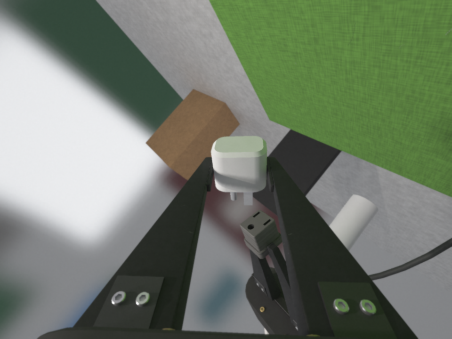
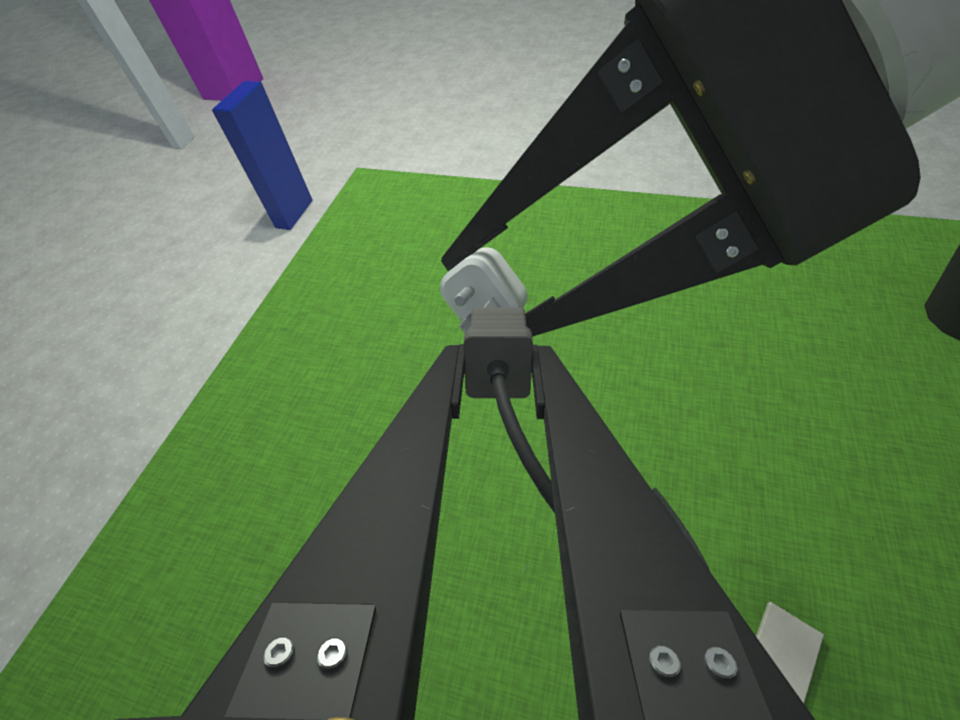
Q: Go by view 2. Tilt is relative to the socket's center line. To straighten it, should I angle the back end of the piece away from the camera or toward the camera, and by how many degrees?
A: Toward the camera, 9 degrees
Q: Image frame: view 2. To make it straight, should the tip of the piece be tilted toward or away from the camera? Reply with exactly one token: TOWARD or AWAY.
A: AWAY
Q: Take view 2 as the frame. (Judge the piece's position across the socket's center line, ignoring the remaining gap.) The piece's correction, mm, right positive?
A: 11.7 mm
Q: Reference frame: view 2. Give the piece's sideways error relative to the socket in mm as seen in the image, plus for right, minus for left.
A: -11.7 mm
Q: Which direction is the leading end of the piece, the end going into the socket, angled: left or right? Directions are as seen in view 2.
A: left
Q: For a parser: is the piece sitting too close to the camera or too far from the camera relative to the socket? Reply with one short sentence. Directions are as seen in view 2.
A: It is too far from the camera.
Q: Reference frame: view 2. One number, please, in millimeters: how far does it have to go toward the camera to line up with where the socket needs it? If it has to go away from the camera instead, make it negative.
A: +1.1 mm
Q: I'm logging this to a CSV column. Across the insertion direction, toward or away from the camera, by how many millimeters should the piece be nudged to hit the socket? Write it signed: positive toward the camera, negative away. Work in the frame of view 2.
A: 1.1
